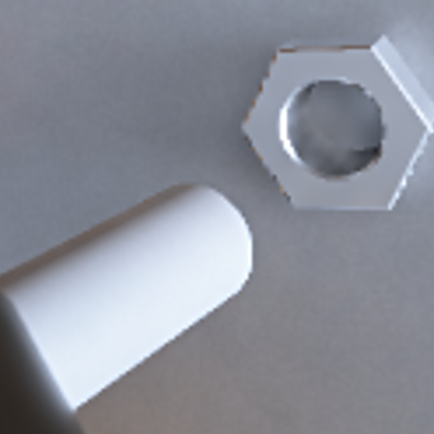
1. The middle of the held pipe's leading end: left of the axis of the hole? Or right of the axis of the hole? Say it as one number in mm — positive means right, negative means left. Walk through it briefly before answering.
Tip at x=196, y=243, hole at x=332, y=128
Gap along the axis ≈ 54.0 mm
Pushed straight in, it lands at x=314, y=127
Its miss has a component of 18.4 px left
Scale that way ≈ 8.08 px/mm
Offset = 18.4 / 8.08 = 2.3 mm
Answer: -2.3
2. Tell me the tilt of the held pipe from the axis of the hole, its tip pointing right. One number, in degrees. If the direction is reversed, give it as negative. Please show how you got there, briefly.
Tip at x=196, y=243
20 mm back along its center line: x=88, y=308
If it were straight, that would be at x=125, y=312
The difference has a component of 38.5 px left
At about 12.11 px/mm, that's 38.5 / 12.11 = 3.2 mm
Its tail end leans asin(3.2 / 20) = 9° that way, so its tip points right
Answer: 9
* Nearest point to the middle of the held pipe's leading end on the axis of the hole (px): x=220, y=246
